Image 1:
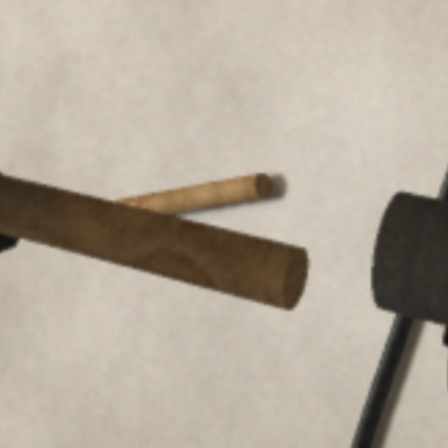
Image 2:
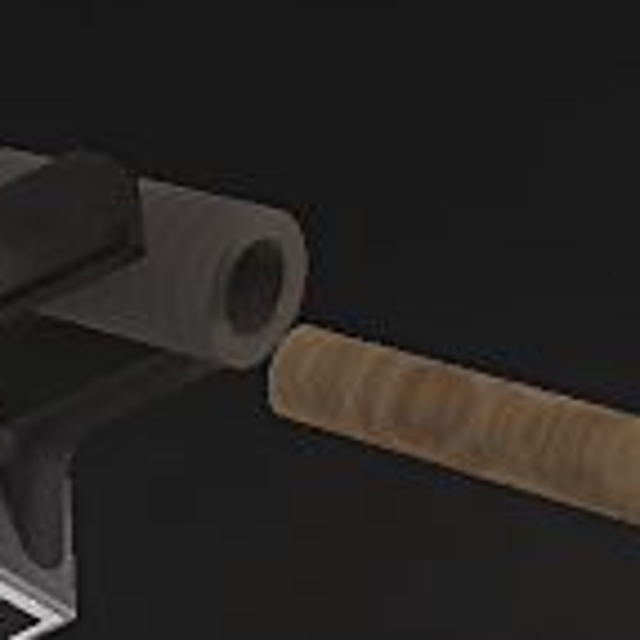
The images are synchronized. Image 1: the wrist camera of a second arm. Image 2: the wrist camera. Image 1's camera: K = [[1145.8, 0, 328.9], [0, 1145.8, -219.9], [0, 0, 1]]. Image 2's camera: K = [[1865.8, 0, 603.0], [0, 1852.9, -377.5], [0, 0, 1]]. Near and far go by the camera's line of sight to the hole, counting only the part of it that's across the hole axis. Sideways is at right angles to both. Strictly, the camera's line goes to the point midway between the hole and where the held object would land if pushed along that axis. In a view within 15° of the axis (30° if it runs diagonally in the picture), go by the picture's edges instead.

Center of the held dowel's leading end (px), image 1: (296, 279)
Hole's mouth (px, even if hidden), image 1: (392, 249)
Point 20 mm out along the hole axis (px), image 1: (245, 215)
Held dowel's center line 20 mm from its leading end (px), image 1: (151, 241)
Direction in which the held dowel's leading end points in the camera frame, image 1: [0.92, 0.06, -0.40]
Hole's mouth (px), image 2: (258, 287)
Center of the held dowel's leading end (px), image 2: (295, 370)
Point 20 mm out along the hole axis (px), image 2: (449, 335)
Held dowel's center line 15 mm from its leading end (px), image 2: (447, 414)
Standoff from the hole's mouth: 9.4 mm
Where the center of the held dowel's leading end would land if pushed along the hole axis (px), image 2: (206, 345)
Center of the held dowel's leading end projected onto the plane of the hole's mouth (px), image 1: (370, 297)
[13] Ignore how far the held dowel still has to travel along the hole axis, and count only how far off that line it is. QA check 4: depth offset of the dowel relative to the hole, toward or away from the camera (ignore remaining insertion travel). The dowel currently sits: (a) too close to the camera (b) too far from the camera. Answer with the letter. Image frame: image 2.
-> a
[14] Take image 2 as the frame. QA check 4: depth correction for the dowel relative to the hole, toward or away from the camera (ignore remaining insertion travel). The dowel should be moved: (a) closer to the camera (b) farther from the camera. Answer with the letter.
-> b
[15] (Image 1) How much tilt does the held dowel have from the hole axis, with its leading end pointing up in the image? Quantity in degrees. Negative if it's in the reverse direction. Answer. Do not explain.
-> 0
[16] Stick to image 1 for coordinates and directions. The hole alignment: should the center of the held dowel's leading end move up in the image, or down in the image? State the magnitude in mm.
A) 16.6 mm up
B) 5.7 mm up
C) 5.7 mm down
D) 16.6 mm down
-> B
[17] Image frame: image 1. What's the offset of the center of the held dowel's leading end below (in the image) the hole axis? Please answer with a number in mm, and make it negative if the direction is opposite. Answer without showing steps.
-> 5.7
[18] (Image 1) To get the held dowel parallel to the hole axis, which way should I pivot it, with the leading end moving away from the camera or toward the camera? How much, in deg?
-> Toward, 1 degree
